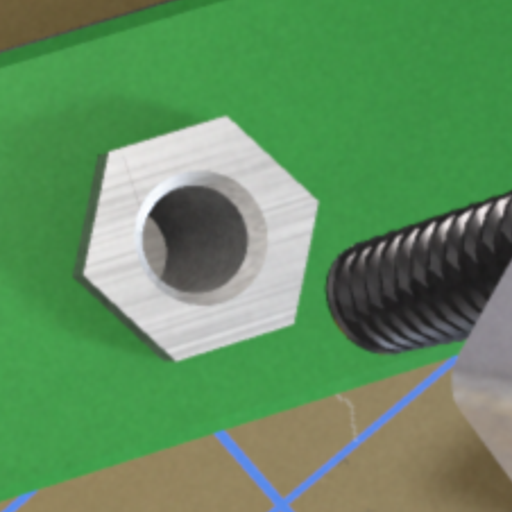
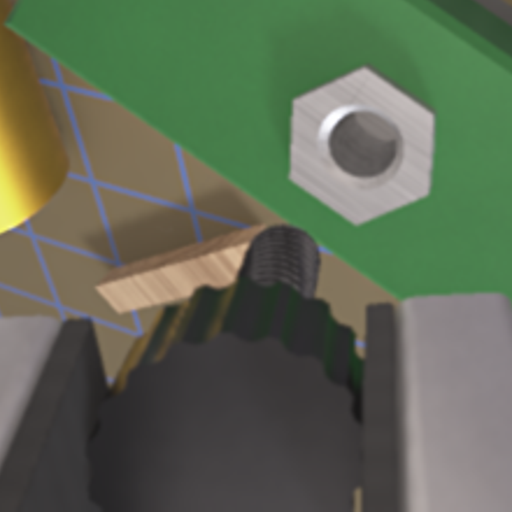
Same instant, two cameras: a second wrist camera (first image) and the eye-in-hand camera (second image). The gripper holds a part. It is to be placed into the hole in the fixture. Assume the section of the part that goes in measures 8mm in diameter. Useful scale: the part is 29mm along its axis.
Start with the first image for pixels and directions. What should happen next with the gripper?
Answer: Swing the part's rear end 8.3 deg down in the image and 8.3 deg closer to the camera, pivoting on its tip. Move the part 0.6 cm up in the image and 0.1 cm closer to the camera. Then push it straight in.

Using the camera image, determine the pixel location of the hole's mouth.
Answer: (201, 237)

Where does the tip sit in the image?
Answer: (374, 298)

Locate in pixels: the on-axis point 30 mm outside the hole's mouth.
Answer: (465, 189)

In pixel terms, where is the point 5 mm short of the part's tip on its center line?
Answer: (434, 282)

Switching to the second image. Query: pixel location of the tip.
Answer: (283, 258)

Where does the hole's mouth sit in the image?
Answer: (360, 147)

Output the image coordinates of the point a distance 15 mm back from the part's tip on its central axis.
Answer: (260, 343)

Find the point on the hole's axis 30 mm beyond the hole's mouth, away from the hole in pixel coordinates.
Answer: (281, 267)

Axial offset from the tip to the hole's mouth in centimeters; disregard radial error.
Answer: 1.9 cm

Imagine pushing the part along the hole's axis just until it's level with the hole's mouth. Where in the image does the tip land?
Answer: (333, 183)

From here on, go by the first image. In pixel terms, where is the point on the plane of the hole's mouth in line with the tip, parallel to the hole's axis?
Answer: (221, 310)

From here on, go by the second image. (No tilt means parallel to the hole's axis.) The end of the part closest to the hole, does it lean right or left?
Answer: It leans left.

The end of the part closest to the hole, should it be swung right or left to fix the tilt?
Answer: It should be swung right.
